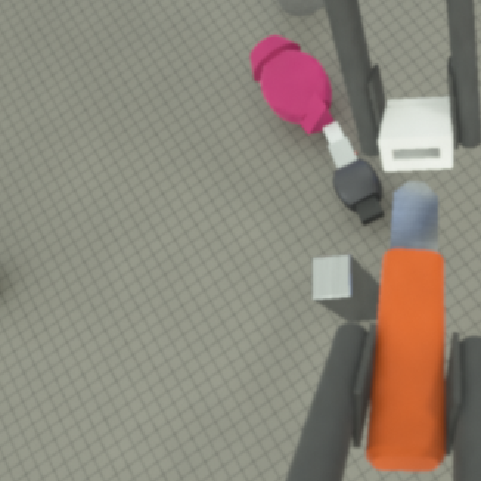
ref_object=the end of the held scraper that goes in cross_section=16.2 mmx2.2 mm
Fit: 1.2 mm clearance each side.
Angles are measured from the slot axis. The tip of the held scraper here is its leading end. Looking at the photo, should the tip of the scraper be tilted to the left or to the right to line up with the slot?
To the right.

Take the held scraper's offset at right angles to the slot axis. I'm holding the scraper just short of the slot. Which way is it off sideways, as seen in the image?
Right.

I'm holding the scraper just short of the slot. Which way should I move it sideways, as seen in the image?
Left.

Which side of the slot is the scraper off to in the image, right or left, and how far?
Right, 1.2 mm

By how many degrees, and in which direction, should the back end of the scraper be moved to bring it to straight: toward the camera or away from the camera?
5°, toward the camera

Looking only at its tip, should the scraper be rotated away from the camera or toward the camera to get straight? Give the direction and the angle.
Away from the camera, 5°

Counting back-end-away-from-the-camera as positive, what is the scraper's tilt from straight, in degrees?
5 degrees

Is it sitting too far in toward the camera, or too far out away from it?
Too far out away from it

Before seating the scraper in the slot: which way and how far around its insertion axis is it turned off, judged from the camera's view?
clockwise 10°
